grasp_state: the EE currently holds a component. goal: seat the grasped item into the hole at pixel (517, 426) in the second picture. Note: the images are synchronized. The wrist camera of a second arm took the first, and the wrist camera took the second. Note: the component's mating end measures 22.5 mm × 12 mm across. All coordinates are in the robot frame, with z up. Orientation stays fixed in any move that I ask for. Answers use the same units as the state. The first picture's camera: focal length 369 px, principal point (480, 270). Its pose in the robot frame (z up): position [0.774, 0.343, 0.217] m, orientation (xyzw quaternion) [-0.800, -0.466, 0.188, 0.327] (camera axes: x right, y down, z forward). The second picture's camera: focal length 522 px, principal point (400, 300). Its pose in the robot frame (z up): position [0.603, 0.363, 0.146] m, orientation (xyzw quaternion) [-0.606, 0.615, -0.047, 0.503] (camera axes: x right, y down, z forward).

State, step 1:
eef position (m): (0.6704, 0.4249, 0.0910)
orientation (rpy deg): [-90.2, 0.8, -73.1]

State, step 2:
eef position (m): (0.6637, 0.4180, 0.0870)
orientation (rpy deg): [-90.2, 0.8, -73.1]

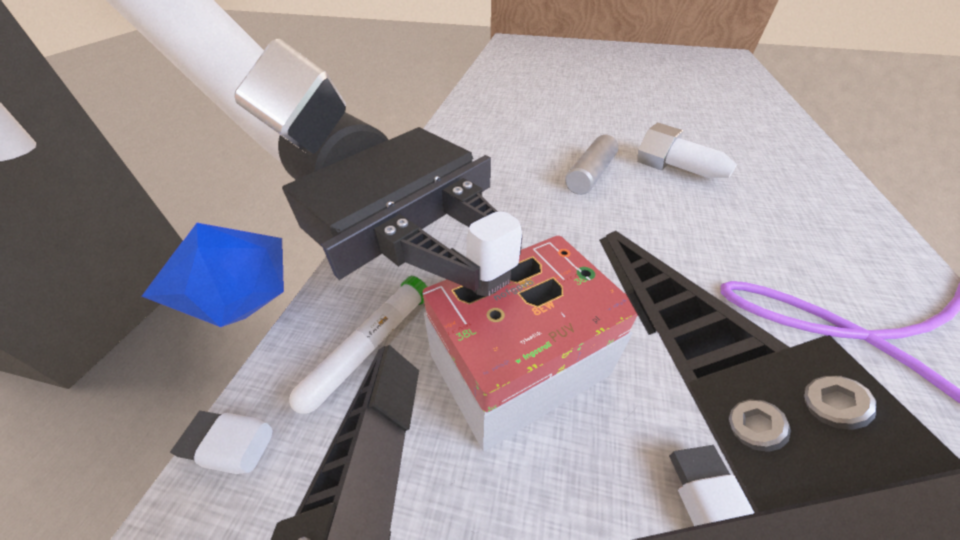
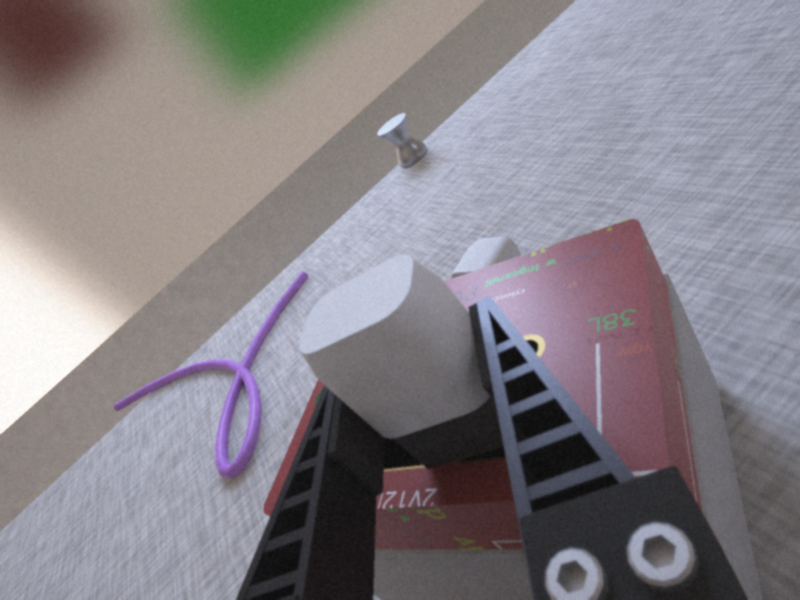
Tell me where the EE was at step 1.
(0.6704, 0.4249, 0.0910)

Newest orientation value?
[-90.2, 0.8, -73.1]

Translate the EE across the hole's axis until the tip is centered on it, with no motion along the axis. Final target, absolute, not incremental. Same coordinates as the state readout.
(0.6634, 0.4090, 0.0870)
